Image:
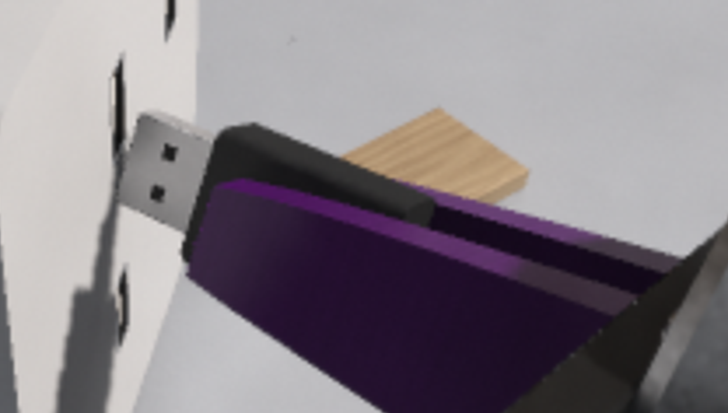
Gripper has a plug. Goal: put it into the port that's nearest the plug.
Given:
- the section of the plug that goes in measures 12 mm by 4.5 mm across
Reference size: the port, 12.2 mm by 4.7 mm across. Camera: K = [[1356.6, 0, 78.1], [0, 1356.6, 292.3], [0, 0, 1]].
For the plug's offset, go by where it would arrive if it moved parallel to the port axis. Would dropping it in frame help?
No
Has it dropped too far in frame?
Yes
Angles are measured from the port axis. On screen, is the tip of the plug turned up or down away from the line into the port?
up
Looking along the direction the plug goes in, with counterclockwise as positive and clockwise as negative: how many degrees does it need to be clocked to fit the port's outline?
28°
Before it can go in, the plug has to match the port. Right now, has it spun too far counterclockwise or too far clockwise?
clockwise
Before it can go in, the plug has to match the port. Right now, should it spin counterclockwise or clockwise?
counterclockwise
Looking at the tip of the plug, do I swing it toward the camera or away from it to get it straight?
Toward
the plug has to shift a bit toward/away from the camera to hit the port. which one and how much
toward, 5.8 mm
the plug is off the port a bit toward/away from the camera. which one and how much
away, 5.8 mm
